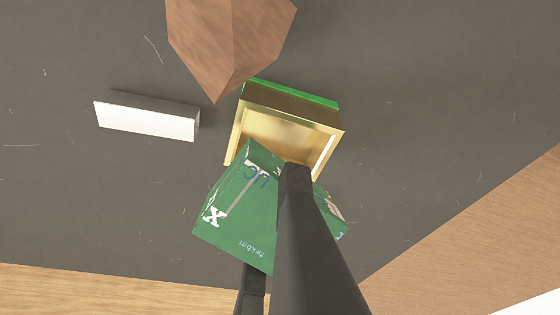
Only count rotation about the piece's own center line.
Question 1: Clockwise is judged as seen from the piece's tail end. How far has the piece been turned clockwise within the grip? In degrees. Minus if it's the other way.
20

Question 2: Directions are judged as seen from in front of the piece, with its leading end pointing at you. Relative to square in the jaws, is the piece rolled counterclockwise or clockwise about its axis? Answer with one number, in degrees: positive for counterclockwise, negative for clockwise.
20
